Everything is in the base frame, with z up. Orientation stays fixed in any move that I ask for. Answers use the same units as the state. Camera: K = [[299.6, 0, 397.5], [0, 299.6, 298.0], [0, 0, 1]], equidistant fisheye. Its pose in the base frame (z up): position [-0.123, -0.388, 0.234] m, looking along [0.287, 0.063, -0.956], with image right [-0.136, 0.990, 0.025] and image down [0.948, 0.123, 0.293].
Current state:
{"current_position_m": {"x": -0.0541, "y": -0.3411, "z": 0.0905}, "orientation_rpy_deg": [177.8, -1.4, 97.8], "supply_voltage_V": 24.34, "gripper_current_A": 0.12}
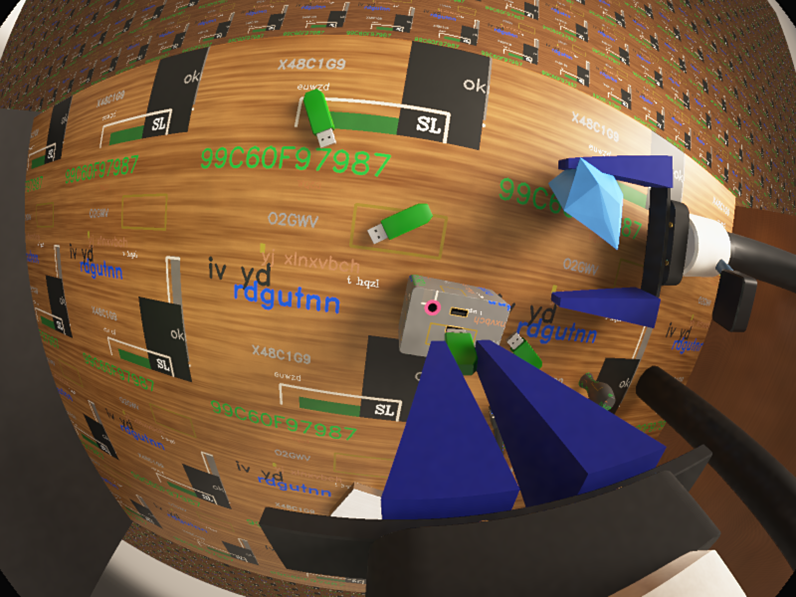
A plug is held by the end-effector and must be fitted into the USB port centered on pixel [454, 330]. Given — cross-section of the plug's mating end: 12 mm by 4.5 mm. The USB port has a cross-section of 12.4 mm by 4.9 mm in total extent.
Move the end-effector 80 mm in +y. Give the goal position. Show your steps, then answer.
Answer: Now at {"x": -0.0541, "y": -0.3411, "z": 0.0905}
Move by {"x": 0.0000, "y": 0.0800, "z": 0.0000}
x: -0.0541 + 0.0000 = -0.0541
y: -0.3411 + 0.0800 = -0.2611
z: 0.0905 + 0.0000 = 0.0905
Answer: {"x": -0.0541, "y": -0.2611, "z": 0.0905}
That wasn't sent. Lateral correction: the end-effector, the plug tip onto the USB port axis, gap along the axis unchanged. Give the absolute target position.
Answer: {"x": -0.0482, "y": -0.3372, "z": 0.0905}
